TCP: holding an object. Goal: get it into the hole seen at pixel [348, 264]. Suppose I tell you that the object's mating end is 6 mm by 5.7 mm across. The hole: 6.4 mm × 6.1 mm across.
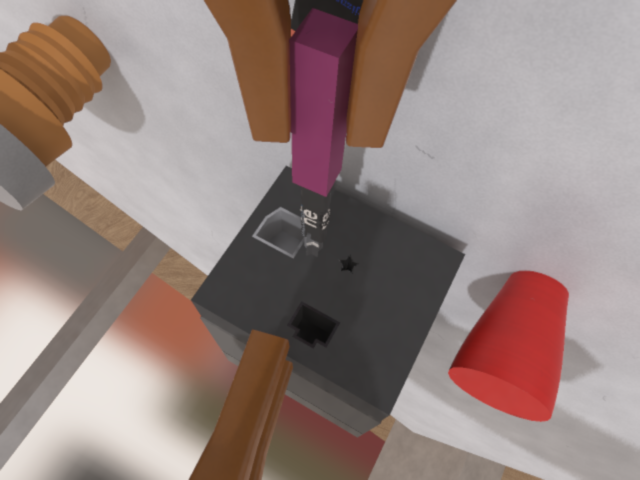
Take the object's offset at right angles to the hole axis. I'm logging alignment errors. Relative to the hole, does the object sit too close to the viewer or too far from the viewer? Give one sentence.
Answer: It sits too far from the viewer.
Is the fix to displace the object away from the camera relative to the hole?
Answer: No
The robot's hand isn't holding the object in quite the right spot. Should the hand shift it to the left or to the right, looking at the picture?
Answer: It should shift it to the right.
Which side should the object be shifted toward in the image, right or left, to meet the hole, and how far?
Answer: Right, 12.0 mm
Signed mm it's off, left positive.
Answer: 12.0 mm
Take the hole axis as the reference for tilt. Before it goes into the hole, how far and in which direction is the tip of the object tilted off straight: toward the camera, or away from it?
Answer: 1.8° toward the camera
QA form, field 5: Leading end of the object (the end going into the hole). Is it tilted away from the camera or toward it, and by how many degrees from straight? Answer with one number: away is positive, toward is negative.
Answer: -1.8°
